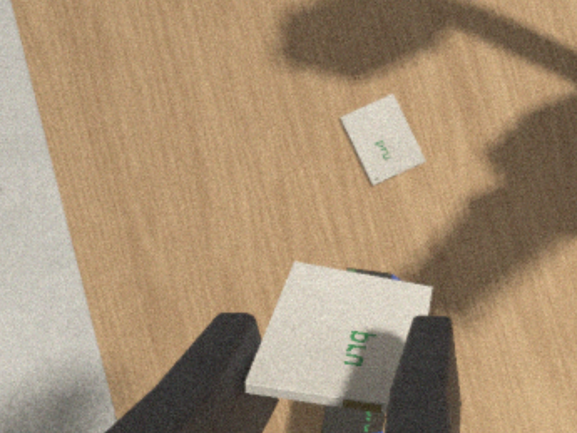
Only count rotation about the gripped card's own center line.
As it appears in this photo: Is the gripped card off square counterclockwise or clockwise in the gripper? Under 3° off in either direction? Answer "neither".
clockwise
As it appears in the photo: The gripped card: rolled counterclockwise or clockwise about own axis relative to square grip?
clockwise
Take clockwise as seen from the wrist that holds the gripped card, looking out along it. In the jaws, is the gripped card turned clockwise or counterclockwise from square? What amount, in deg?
16° clockwise
